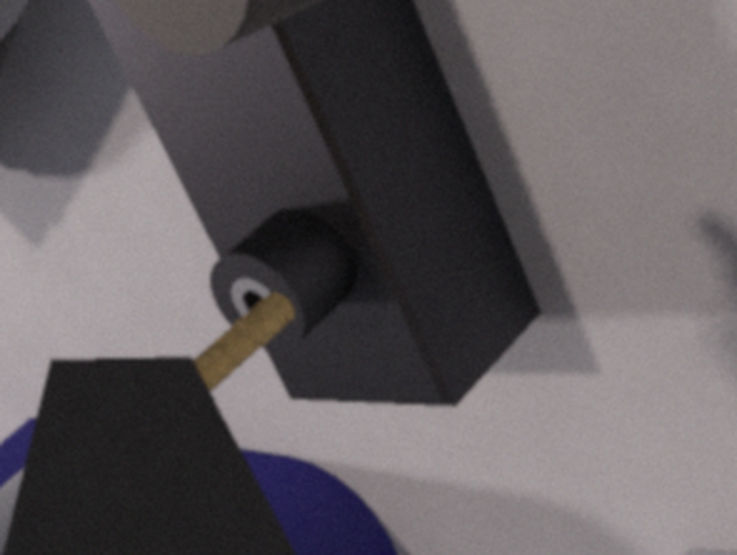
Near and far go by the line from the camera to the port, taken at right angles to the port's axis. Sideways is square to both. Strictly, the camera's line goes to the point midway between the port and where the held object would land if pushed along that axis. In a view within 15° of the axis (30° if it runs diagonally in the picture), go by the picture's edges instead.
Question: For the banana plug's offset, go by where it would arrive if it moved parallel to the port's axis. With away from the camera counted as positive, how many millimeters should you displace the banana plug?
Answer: 31 mm

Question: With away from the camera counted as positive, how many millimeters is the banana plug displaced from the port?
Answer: -31 mm
